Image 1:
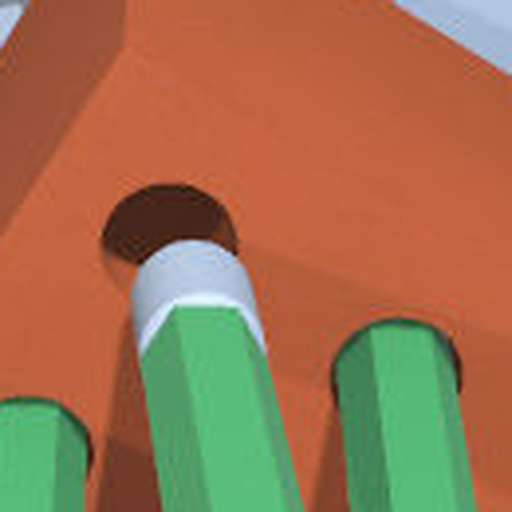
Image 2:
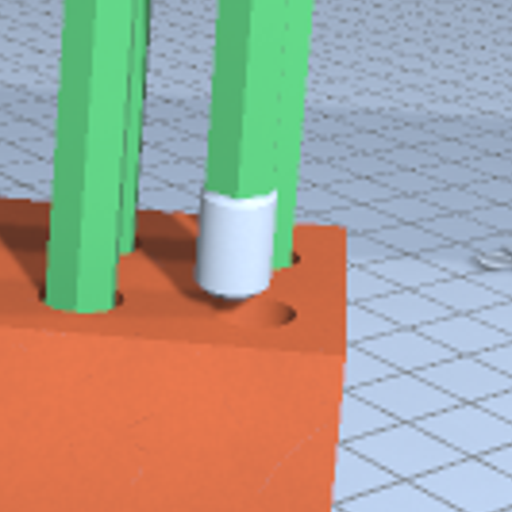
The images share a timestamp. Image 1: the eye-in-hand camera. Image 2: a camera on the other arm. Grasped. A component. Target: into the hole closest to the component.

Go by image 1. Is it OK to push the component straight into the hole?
Not yet. Tilt the component's rear end 4 degrees to the left and 5 degrees away from the viewer, pivoting on its leading end. Move the component 1.5 mm to the left and 2.6 mm toward the viewer. Then push it straight in.
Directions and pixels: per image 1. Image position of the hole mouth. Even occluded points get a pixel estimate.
(169,247)
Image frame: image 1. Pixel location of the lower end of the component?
(190,294)
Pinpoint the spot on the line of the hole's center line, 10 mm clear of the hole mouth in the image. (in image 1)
(169,307)
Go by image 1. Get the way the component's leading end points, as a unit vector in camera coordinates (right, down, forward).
[-0.04, -0.49, 0.87]
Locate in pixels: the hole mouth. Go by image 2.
(253,311)
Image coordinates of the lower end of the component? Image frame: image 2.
(231,286)
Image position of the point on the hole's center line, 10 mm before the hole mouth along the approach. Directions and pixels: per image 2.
(260,227)
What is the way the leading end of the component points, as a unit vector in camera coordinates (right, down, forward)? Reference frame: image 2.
[-0.08, 0.95, 0.29]
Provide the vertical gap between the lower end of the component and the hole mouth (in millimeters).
2.2 mm
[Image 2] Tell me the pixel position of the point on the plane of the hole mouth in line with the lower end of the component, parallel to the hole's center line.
(230,305)
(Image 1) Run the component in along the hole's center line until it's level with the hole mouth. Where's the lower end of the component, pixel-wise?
(190,281)
